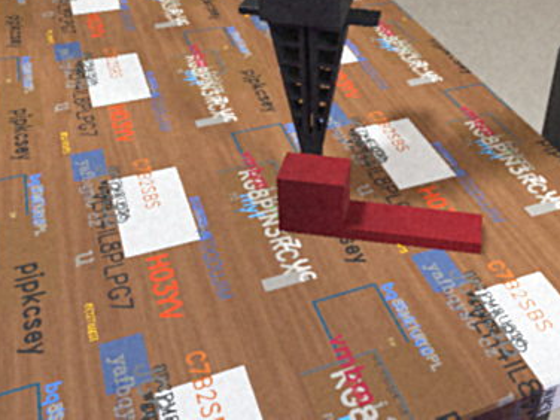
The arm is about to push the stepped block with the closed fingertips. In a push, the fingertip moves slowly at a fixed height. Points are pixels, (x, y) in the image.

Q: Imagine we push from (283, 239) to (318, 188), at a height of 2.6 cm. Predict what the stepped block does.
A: It slides, and turns clockwise by about 20° (seen from above).
